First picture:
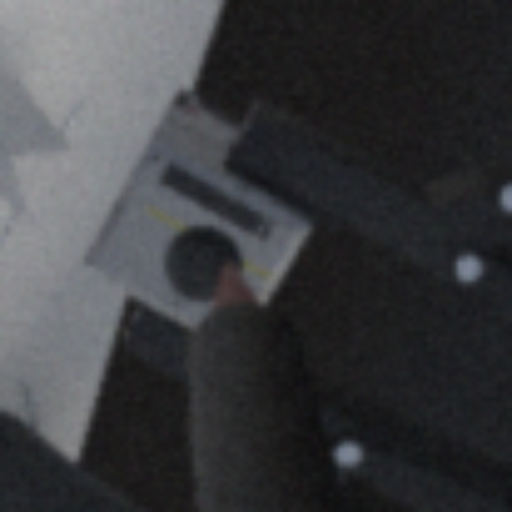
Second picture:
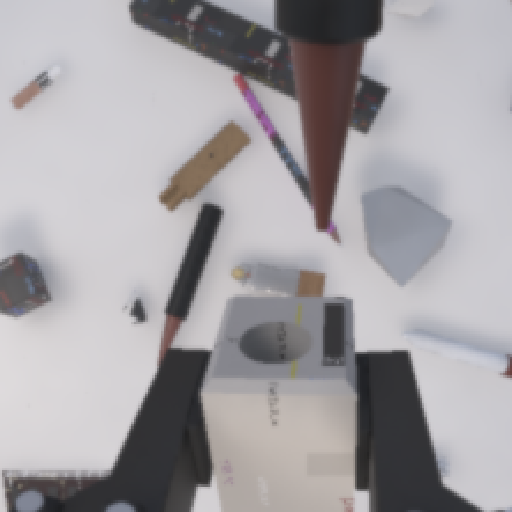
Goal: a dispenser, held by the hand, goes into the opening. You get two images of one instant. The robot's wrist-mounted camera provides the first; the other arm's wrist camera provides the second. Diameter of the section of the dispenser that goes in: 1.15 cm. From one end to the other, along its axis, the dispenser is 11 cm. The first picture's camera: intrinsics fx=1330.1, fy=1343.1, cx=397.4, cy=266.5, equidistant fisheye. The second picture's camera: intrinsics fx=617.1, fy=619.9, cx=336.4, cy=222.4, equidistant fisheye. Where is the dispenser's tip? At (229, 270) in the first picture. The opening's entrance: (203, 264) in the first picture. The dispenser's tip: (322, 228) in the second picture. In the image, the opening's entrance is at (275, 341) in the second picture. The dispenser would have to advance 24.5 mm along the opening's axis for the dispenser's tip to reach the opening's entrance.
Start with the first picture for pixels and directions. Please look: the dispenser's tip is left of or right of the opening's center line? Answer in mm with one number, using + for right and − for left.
4
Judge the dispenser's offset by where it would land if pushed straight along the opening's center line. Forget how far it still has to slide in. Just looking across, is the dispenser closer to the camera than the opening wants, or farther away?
closer
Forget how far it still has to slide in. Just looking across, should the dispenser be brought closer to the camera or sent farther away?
farther away
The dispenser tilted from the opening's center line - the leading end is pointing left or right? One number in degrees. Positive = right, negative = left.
-7
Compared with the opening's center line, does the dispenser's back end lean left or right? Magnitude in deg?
7° right
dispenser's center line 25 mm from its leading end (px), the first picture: (240, 331)
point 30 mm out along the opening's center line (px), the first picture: (187, 323)
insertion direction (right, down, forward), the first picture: [-0.05, -0.31, 0.95]
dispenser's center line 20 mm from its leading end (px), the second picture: (325, 115)
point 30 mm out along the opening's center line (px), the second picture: (267, 193)
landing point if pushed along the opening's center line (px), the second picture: (323, 348)
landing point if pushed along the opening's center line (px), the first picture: (238, 226)
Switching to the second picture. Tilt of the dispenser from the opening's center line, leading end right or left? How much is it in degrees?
1° left
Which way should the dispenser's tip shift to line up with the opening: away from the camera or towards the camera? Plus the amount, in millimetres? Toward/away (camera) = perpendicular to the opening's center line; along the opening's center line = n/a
3 mm away
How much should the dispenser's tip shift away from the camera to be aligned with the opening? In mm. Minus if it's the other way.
3
